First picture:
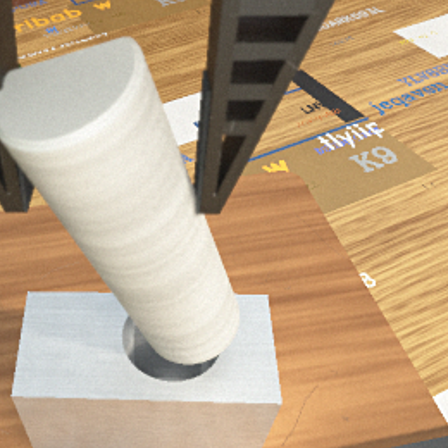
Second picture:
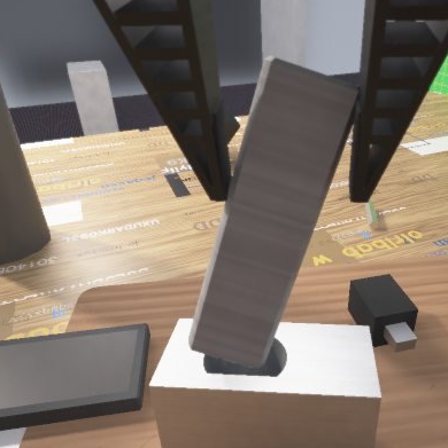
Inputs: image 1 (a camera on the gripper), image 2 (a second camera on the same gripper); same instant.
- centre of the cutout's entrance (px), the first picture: (171, 336)
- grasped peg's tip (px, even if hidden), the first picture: (192, 320)
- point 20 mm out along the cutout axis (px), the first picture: (174, 298)
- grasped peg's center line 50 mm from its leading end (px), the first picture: (140, 225)
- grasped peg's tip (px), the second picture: (227, 347)
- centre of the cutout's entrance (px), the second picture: (245, 357)
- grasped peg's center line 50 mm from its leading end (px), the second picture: (269, 217)
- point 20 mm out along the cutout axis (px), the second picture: (242, 311)
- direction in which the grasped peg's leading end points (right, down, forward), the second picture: [-0.30, 0.87, 0.38]
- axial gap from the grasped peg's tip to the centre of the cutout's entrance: 5.6 mm
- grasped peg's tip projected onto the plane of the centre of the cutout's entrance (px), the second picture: (228, 360)
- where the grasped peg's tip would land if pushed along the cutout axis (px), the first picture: (190, 330)
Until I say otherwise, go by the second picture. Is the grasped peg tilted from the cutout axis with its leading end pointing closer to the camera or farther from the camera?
closer
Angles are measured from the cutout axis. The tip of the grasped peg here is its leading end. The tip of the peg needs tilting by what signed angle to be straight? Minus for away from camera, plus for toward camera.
-2°
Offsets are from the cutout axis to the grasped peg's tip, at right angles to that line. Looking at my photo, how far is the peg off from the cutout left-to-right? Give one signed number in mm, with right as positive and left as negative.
-6.0 mm
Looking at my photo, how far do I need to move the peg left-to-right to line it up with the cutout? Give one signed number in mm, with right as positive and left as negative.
+6.0 mm
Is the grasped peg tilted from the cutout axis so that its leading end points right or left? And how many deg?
left, 18 deg
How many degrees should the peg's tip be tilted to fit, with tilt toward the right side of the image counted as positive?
18°
